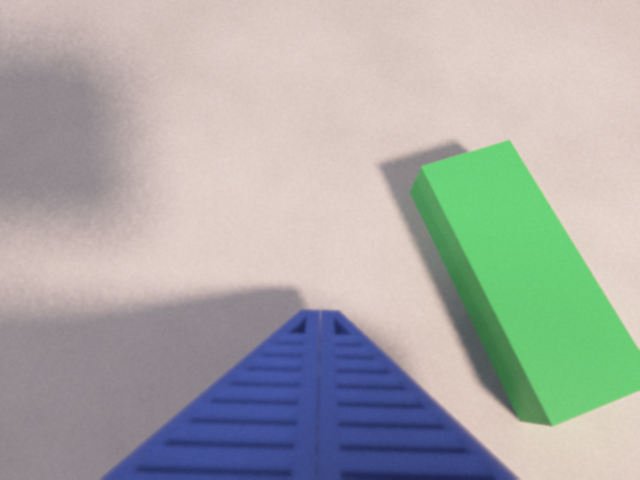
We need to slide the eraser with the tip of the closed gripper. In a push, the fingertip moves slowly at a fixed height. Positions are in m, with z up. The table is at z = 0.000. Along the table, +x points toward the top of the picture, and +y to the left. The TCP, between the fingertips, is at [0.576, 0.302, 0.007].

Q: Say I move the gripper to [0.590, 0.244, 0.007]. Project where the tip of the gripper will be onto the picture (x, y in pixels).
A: [582, 279]

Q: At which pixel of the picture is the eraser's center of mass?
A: [514, 272]

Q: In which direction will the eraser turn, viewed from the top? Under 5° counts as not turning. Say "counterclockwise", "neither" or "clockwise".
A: counterclockwise
